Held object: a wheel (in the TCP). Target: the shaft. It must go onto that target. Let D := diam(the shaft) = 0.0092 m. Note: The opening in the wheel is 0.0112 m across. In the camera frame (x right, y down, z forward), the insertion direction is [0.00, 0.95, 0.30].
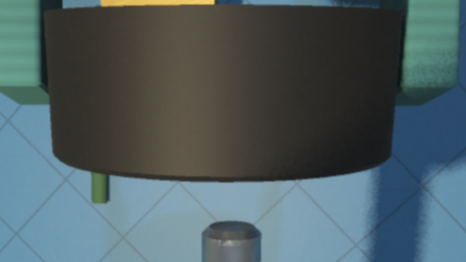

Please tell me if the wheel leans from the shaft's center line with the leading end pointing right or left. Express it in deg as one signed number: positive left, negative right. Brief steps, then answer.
Leading end at (221, 153)
10 mm back along its center line: (221, 84)
If it were straight, that would be at (221, 84)
The difference has a component of 0.2 px right
At about 6.92 px/mm, that's 0.2 / 6.92 = 0.0 mm
Its back end leans asin(0.0 / 10) = 0° that way
So: 0
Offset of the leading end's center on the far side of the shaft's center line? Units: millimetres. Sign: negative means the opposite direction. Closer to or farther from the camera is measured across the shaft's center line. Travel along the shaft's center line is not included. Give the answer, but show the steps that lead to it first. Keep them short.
Leading end at (221, 153), shaft at (231, 226)
Gap along the axis ≈ 11.2 mm
Pushed straight on, it lands at (220, 226)
Its miss has a component of 0.8 px to the near side
Scale that way ≈ 1.56 px/mm
Offset = 0.8 / 1.56 = 0.5 mm
So: -0.5
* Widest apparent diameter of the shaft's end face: 45 px
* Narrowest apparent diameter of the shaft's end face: 11 px
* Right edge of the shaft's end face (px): (254, 226)
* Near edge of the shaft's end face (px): (231, 231)
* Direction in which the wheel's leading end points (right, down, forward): [0.00, 0.95, 0.30]
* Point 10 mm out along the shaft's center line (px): (232, 161)
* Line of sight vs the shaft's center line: 76°
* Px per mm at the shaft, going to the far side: 1.6
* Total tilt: 0°
